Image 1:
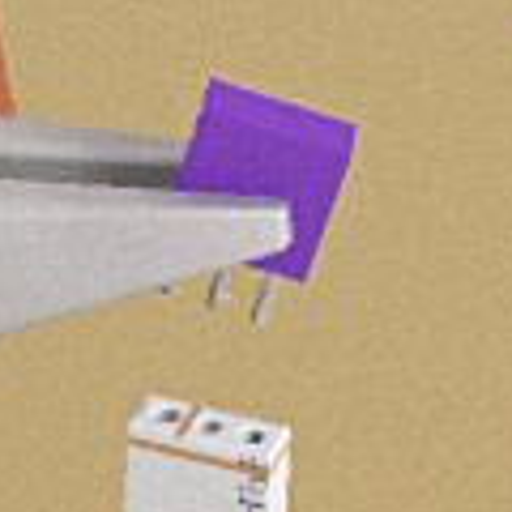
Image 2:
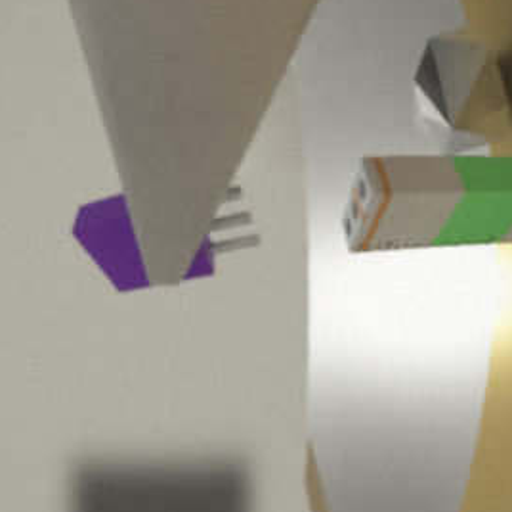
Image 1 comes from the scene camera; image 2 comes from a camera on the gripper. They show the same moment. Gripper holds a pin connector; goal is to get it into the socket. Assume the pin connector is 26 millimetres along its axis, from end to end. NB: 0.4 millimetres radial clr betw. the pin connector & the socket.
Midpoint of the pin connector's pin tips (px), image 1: (214, 304)
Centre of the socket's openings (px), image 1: (208, 424)
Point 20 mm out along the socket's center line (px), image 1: (213, 272)
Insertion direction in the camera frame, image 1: [-0.10, 0.80, 0.60]
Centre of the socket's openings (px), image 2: (354, 209)
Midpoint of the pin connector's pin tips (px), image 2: (251, 216)
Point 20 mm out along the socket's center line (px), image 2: (225, 218)
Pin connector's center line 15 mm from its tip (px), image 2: (159, 236)
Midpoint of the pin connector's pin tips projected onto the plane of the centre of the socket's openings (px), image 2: (354, 209)
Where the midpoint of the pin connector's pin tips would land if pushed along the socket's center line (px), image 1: (210, 425)
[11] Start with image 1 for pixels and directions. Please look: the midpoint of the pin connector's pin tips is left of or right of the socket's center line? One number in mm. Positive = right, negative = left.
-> 0.1
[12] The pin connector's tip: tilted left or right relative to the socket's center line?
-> Left
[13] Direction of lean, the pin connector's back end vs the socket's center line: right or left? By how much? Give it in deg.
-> 14° right
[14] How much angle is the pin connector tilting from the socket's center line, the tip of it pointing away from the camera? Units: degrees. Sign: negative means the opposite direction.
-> 6
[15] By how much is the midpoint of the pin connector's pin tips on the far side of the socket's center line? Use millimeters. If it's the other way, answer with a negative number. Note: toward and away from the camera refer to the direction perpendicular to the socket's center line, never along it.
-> -0.2
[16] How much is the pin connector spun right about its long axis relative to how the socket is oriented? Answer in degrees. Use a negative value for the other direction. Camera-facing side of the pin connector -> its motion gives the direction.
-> 14
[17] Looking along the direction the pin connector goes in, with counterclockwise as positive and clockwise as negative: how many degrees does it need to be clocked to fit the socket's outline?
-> -14°
